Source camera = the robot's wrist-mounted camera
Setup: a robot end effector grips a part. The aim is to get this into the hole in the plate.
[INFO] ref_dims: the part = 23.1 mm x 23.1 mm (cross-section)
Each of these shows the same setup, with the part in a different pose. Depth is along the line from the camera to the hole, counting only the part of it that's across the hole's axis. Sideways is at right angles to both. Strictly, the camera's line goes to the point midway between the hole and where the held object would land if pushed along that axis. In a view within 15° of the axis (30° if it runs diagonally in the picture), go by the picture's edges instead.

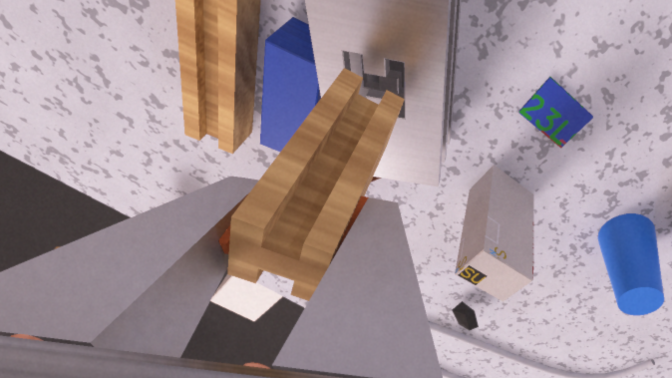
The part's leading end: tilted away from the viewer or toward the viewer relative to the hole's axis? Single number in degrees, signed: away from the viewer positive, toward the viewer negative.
0
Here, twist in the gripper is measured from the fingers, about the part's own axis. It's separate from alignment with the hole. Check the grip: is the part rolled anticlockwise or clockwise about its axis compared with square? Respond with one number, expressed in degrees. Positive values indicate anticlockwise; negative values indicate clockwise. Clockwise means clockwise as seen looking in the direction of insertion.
-19
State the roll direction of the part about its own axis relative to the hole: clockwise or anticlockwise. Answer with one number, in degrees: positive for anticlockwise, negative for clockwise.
-19
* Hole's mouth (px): (375,87)
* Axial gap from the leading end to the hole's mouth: 13.5 mm

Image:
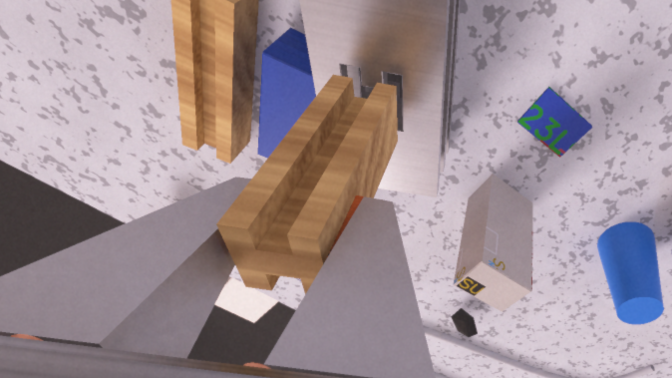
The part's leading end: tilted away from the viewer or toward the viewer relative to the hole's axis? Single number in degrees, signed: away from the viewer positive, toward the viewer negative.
0
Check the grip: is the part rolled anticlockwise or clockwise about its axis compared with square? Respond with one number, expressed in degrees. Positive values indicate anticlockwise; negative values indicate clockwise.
0
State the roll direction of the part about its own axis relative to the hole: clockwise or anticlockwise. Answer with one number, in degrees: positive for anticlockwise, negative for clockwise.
0
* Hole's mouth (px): (373,99)
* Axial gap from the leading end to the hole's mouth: 8.8 mm

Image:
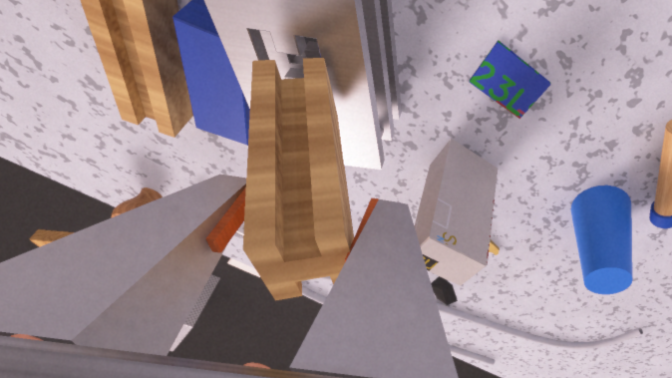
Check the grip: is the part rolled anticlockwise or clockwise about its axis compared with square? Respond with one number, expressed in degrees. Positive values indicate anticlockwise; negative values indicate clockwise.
3
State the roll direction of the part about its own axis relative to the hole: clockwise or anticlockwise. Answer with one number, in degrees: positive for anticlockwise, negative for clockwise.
0
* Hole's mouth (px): (291,66)
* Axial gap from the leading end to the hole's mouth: 7.6 mm
